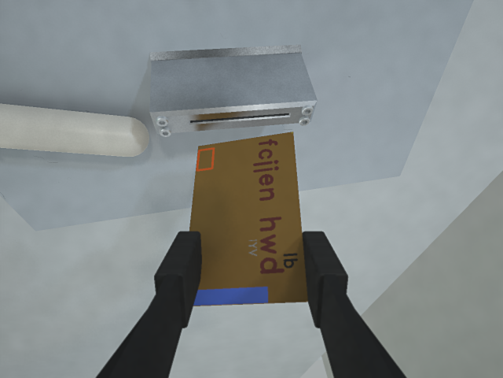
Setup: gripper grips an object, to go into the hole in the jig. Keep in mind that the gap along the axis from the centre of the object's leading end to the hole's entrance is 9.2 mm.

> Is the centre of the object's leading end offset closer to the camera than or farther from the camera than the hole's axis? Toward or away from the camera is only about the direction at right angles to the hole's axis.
Farther
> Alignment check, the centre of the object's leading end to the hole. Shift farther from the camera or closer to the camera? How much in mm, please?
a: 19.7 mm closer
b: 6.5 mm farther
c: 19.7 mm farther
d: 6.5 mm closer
d
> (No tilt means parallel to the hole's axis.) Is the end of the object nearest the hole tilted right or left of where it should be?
right
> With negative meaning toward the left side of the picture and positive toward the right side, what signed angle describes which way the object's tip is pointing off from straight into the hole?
+8°
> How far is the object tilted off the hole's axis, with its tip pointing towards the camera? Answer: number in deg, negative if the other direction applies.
0
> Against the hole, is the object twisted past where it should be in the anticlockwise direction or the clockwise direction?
anticlockwise
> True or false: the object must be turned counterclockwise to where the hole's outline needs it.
False
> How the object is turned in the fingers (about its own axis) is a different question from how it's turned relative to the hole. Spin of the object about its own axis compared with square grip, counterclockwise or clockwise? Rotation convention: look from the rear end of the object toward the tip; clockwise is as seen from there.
Counterclockwise
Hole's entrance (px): [240, 118]
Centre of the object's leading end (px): [244, 139]
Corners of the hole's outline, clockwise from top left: [191, 121], [288, 114], [287, 116], [191, 123]
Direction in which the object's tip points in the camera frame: [0.00, -0.87, 0.49]
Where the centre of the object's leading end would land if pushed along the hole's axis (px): [242, 126]
